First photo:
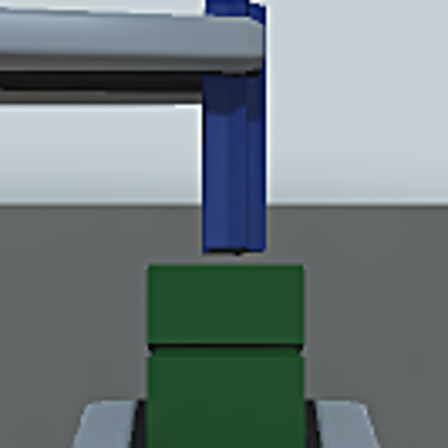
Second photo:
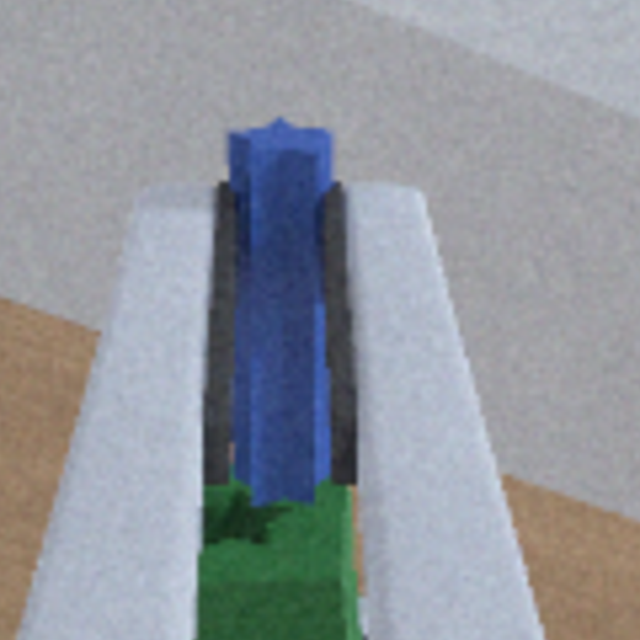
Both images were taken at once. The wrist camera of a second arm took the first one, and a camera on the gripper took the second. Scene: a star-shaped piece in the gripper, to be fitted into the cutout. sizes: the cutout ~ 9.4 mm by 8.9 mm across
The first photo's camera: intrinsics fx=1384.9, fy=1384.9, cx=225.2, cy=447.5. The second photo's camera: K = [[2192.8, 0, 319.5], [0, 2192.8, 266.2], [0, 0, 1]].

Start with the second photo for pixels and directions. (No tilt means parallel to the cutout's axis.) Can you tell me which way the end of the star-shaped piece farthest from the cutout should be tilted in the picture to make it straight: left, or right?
Left
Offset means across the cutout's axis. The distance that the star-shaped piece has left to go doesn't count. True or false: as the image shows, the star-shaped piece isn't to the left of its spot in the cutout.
True
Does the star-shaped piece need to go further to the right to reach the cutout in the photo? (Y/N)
N
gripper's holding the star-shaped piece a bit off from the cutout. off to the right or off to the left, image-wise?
to the right
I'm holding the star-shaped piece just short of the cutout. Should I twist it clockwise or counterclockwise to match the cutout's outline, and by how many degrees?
Clockwise, 5 degrees.
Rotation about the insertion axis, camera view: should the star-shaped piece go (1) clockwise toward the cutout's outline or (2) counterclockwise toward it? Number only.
1
